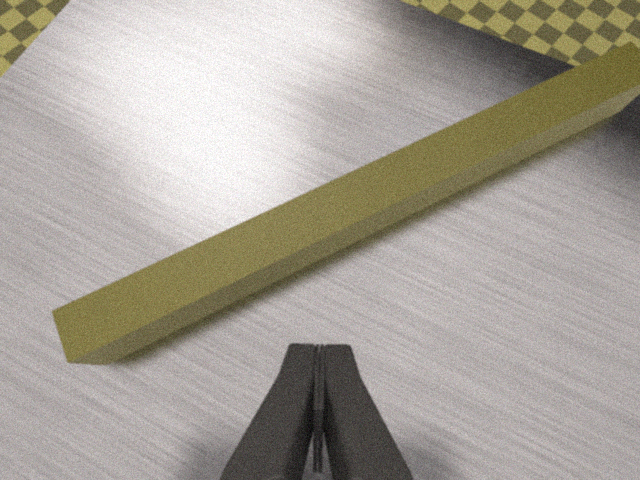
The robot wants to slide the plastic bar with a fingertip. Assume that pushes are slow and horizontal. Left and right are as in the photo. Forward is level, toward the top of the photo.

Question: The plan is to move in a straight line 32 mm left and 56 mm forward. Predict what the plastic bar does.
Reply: It slides, and turns clockwise by about 15° (seen from above).

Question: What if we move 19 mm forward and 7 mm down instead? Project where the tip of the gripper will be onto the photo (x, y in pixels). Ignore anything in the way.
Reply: (319, 320)

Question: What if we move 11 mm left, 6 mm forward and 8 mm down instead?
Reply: (289, 356)
